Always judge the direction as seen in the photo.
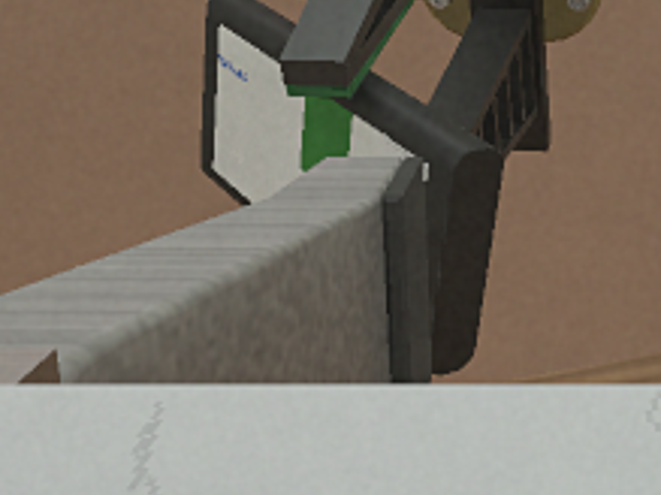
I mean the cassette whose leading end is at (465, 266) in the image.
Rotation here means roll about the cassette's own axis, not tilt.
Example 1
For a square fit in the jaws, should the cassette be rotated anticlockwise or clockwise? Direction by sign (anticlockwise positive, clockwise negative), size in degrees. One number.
+15
